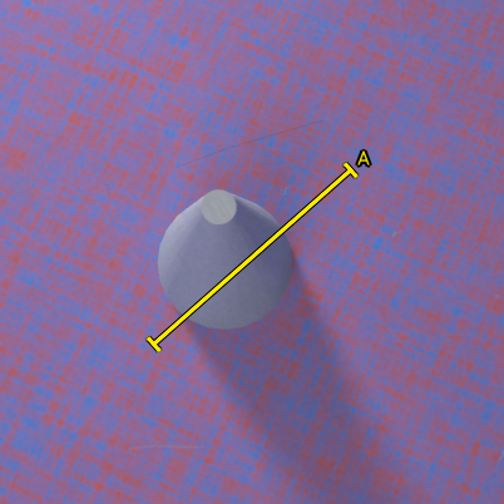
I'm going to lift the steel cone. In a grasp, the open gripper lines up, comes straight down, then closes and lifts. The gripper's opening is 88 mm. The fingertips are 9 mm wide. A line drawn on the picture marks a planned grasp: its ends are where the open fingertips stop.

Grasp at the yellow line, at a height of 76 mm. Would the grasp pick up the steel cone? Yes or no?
No
